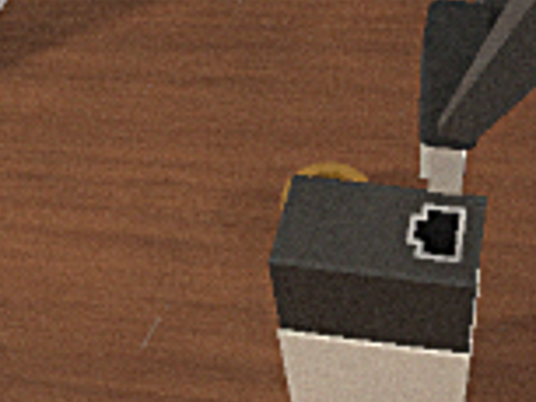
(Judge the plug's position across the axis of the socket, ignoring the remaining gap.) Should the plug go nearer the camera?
Yes
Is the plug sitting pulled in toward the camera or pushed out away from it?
Pushed out away from the camera, 6 mm.
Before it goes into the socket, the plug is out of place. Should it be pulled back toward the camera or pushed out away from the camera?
Pulled back
